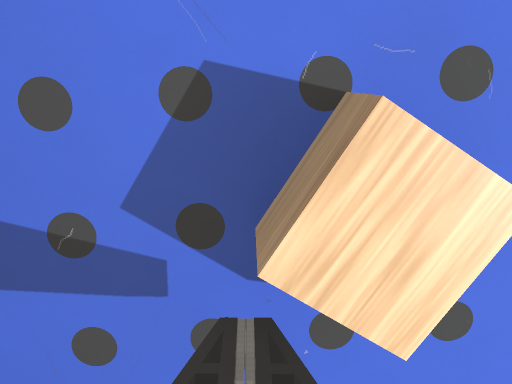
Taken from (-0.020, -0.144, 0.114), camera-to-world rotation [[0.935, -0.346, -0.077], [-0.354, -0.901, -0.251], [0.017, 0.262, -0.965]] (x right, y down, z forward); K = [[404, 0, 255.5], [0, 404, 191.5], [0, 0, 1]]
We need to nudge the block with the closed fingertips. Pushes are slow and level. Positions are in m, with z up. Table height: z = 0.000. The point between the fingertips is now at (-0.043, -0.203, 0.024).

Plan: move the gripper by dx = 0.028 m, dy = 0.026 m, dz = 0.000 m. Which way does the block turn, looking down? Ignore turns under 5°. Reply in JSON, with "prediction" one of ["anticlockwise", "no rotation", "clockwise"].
{"prediction": "clockwise"}

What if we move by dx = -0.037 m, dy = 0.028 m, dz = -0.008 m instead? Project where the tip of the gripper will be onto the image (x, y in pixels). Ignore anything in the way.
(76, 280)

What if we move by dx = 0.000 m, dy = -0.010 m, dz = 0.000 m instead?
(258, 368)
